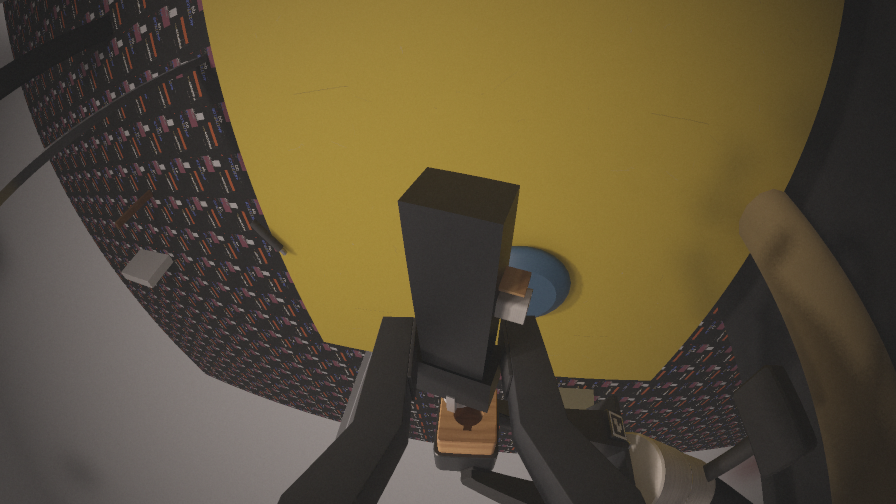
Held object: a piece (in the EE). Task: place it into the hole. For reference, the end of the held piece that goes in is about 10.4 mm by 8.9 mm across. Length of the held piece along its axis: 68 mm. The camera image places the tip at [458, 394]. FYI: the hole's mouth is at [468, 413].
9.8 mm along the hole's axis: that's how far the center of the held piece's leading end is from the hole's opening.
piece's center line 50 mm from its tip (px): [460, 279]
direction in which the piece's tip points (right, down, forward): [0.02, 0.72, 0.69]
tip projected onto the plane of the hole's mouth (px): [458, 410]

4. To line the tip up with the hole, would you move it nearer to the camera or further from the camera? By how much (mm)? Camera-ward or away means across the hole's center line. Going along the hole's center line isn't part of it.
nearer, 1.1 mm

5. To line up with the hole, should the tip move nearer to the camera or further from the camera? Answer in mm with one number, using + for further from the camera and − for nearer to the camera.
-1.1

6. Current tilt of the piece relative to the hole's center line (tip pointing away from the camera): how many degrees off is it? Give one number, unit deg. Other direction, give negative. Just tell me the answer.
8

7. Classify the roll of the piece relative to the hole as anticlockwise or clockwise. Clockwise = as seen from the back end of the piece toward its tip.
clockwise
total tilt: 8°
